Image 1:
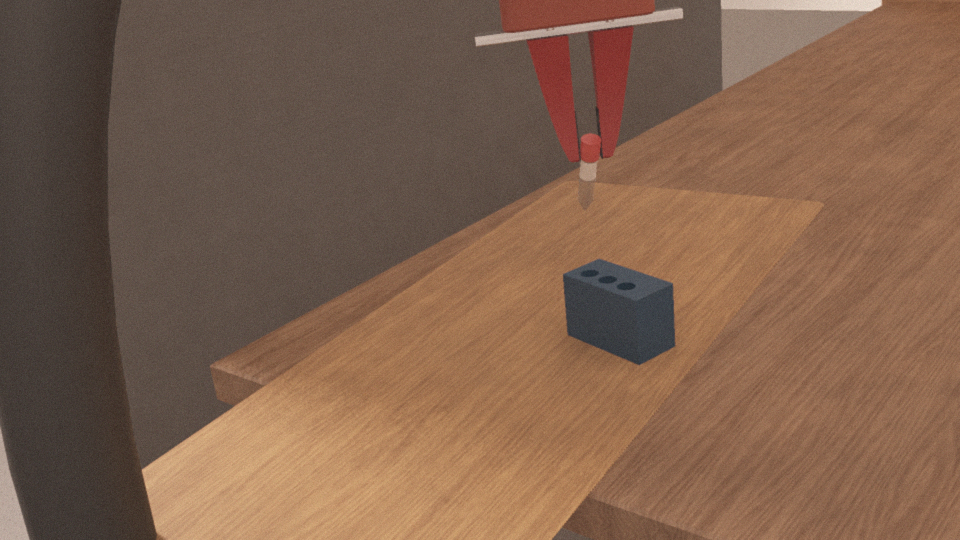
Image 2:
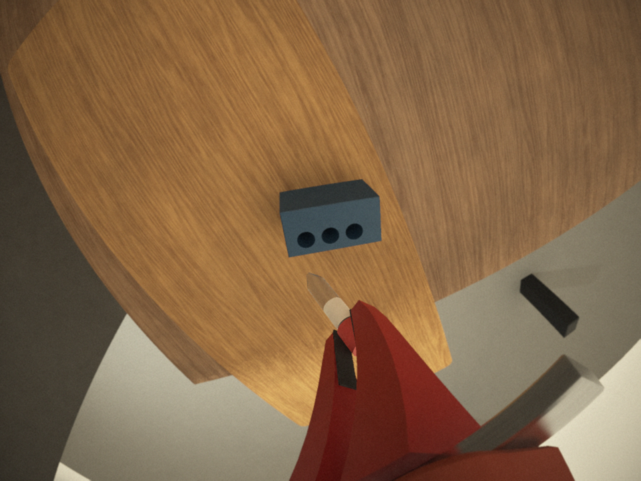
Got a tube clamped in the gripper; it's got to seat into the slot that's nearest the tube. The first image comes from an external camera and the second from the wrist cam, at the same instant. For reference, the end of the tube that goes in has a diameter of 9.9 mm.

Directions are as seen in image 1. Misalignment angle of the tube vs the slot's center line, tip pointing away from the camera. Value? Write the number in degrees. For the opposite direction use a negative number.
19
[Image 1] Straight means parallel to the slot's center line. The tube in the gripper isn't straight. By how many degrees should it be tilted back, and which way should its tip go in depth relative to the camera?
19°, tip toward the camera
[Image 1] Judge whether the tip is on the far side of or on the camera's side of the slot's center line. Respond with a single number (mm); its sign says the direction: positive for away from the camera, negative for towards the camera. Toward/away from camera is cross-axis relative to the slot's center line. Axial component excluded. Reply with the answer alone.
3
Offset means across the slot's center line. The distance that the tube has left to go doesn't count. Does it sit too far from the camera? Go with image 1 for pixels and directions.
Yes.
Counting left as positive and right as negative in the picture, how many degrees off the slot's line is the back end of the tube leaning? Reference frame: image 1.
-7°
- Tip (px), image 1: (584, 209)
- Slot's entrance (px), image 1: (589, 273)
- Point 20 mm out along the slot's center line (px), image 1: (587, 244)
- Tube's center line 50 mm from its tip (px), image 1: (590, 144)
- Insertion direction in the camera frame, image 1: [0.10, 0.92, 0.39]
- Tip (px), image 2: (308, 274)
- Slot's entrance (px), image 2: (306, 240)
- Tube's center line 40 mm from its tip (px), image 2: (348, 325)
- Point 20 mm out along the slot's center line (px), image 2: (309, 254)
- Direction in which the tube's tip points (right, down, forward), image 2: [-0.46, -0.47, 0.75]
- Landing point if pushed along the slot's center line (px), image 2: (302, 238)
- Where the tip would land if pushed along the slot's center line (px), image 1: (588, 271)
